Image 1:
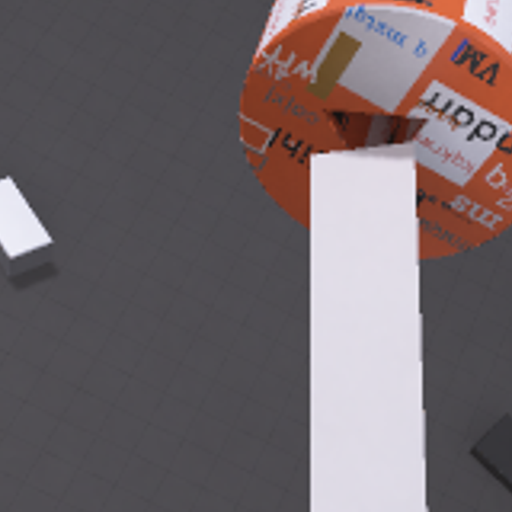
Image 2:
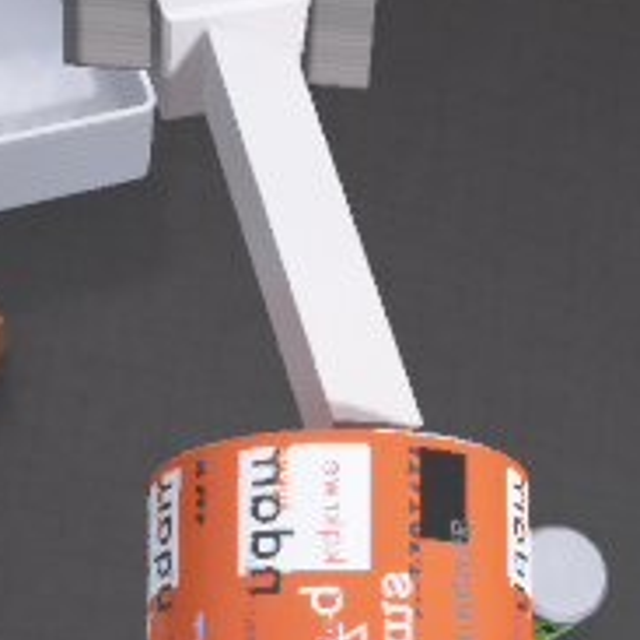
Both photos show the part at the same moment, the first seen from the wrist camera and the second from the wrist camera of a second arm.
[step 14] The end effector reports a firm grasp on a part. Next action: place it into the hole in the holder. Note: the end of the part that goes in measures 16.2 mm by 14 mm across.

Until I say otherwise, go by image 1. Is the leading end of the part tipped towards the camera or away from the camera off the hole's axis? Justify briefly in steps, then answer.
If it were straight, the part would be seen about 43° from end-on
It's seen about 54° from end-on
Its back end leans 54 - 43 = 11° away from the camera, so its leading end points towards the camera
Final answer: towards

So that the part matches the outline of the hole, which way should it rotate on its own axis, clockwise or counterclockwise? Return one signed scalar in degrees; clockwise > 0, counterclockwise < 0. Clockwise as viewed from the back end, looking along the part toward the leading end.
7

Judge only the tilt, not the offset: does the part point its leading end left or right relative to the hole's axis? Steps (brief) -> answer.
Leading end at [366, 166]
50 mm back along its center line: [371, 461]
If it were straight, that would be at [298, 418]
The difference has a component of 84.1 px right
At about 7.14 px/mm, that's 84.1 / 7.14 = 11.8 mm
Its back end leans asin(11.8 / 50) = 14° that way, so its leading end points left
Final answer: left

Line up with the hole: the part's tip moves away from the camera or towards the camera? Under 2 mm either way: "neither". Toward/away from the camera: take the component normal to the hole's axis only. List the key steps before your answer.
Image 1: leading end at [366, 166], hole at [375, 140]
Image 2: leading end at [358, 439], hole at [357, 485]
Let g be the gap along the axis, d the offset away from image 1's camera, and s the offset to the right in image 1
s ≈ -0.2 mm
In image 1 it looks 4.2 mm out along the axis: 0.66 g + 0.75 d = 4.2
In image 2 it looks 6.2 mm out along the axis: 0.96 g - 0.25 d + 0.09 s = 6.2
Solving: g = 6.5 mm, d = -0.1 mm
Final answer: neither
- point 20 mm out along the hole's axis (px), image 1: [351, 228]
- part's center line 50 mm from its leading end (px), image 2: [258, 133]
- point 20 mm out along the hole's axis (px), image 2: [356, 344]
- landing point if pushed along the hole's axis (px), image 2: [359, 485]
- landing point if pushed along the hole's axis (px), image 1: [374, 139]

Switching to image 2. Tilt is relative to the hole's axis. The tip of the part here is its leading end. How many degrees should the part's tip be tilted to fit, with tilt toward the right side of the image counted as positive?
-16°

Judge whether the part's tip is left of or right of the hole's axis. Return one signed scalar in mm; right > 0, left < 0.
0.2
